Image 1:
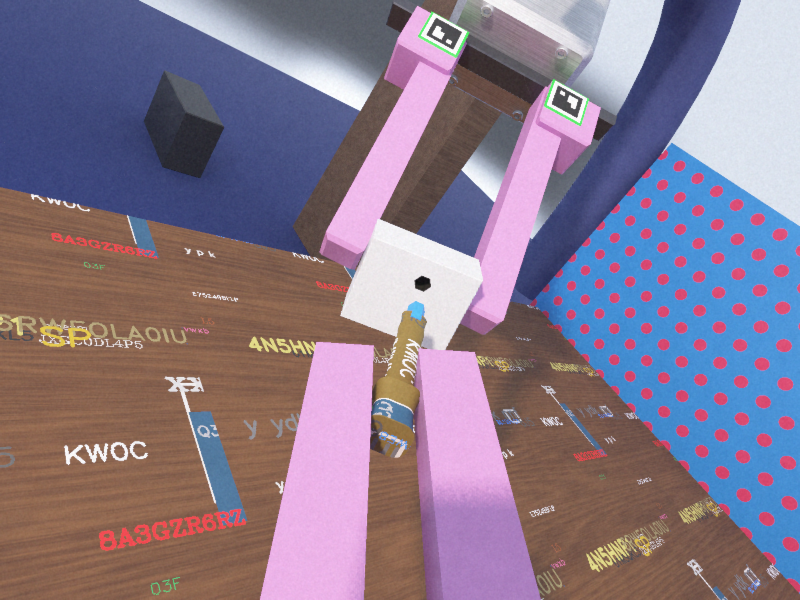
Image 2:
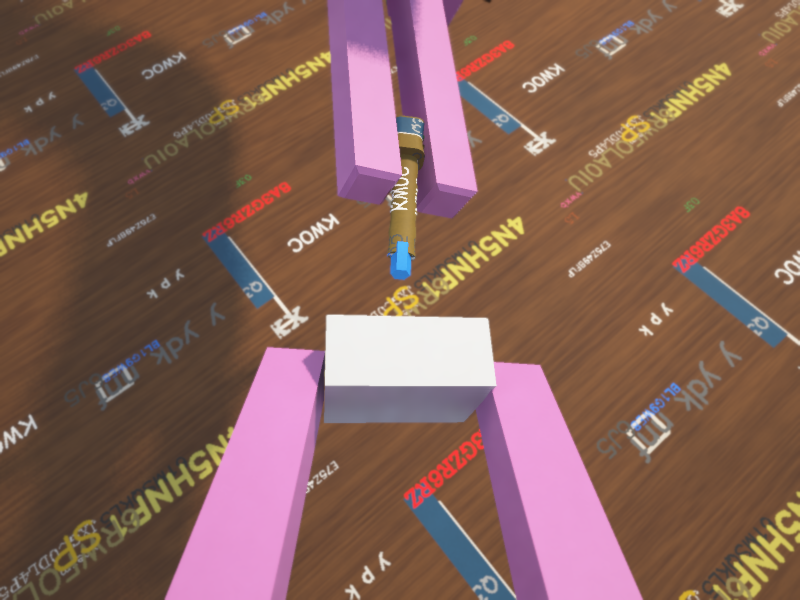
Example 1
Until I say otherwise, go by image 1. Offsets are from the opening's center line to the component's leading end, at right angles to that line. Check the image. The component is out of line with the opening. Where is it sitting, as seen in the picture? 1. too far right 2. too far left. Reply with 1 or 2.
2
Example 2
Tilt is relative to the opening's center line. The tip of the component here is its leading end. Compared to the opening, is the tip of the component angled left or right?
Right.
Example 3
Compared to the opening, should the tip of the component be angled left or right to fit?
Left.
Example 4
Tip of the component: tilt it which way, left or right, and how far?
6° to the left
